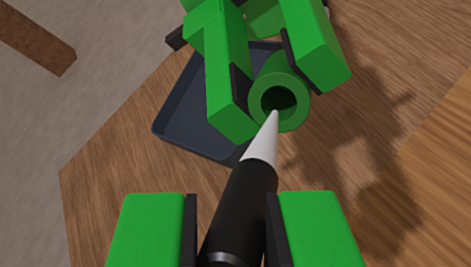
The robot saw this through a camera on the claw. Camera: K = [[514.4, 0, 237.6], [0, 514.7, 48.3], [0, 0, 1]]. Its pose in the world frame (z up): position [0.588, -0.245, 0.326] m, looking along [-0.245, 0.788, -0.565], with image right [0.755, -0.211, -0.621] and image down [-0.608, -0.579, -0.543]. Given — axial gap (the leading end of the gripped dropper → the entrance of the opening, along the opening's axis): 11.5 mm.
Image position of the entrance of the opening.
x=278, y=103
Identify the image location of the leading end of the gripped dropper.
x=275, y=113
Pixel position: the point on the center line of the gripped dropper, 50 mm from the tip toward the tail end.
x=249, y=197
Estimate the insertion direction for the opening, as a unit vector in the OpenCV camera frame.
[0.16, -0.19, 0.97]
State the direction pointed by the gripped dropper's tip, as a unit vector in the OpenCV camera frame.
[0.19, -0.27, 0.94]
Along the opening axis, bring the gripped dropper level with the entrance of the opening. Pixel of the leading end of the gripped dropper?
x=278, y=102
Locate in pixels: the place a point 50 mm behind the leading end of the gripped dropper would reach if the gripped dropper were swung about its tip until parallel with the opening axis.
x=254, y=179
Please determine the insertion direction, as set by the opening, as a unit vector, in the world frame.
[0.00, 0.84, -0.55]
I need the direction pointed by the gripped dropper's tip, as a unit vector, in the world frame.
[0.08, 0.86, -0.50]
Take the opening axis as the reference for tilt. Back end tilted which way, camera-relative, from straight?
Away from the camera.
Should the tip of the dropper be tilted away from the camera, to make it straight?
Yes
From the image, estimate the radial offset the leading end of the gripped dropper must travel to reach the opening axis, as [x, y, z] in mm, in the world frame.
[0.0, -0.1, -0.2]
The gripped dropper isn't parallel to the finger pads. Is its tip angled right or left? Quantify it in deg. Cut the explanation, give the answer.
Right, 14°
